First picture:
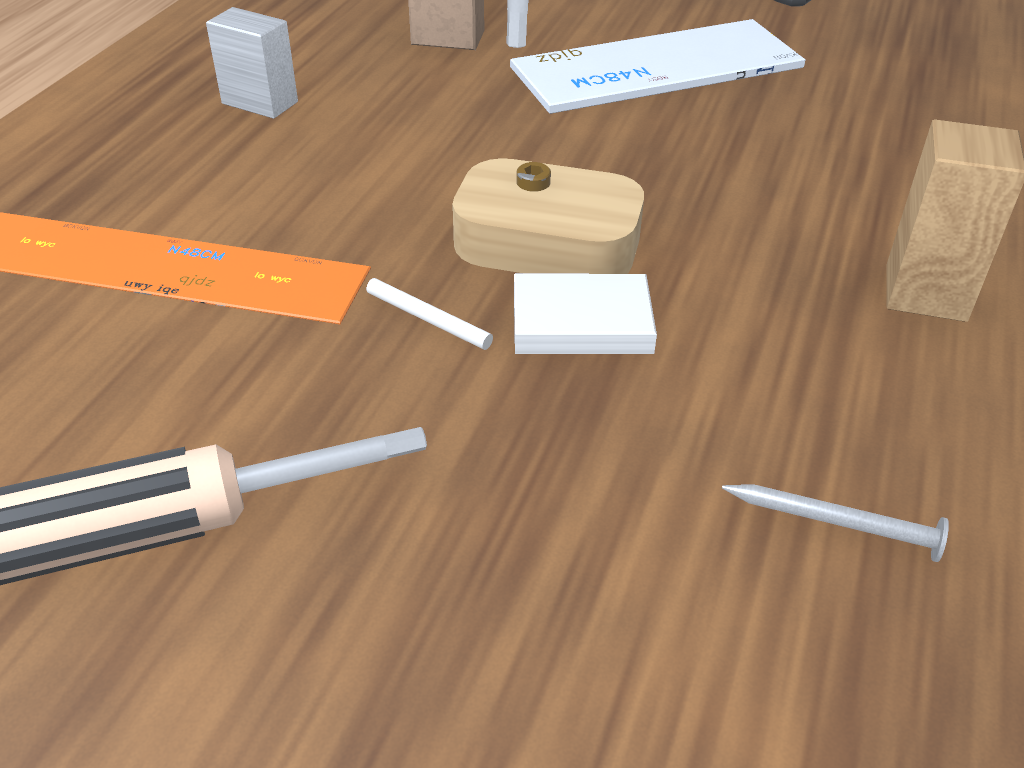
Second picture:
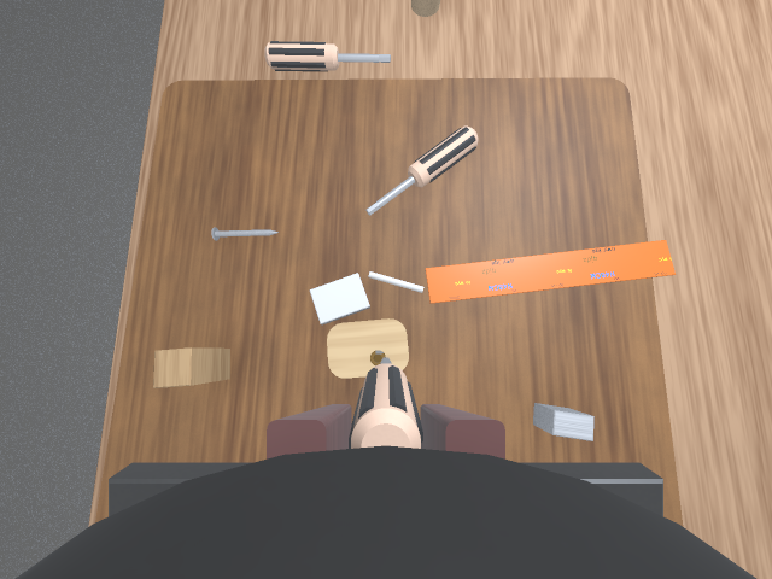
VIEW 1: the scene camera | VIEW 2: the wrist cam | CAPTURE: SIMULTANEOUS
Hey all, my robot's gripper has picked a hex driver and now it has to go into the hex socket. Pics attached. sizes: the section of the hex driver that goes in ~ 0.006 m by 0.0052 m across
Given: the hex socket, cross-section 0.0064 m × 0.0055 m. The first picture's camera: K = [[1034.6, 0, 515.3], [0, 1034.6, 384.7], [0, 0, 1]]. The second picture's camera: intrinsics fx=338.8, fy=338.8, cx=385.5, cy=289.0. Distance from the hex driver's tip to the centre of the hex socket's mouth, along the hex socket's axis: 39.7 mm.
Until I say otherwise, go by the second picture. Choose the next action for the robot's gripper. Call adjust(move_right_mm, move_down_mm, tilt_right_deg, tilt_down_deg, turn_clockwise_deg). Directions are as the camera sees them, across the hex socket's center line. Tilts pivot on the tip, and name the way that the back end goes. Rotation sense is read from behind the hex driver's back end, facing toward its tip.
adjust(-7.0, -1.3, -2, -10, -5)
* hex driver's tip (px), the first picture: (516, 45)
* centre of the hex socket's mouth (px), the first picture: (533, 170)
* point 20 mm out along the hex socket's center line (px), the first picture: (535, 112)
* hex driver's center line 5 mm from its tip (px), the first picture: (516, 28)
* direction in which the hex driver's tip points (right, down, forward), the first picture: [-0.04, 0.84, 0.54]
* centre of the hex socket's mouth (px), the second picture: (377, 358)
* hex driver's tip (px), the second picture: (385, 361)
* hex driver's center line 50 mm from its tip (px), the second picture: (385, 386)
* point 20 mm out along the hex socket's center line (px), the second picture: (376, 358)
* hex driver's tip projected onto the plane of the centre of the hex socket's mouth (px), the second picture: (387, 360)
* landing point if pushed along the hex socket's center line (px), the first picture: (514, 164)
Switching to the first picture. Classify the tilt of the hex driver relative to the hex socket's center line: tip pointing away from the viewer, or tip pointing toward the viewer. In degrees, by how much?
toward, 10°
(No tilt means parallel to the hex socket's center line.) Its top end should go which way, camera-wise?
Toward the camera.
